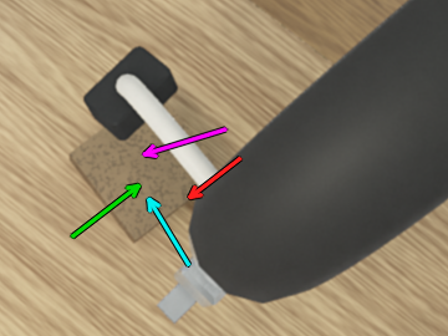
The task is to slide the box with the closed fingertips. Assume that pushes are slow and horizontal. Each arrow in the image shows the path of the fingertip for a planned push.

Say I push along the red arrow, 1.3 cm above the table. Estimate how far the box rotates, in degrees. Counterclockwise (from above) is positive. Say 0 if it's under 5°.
-25
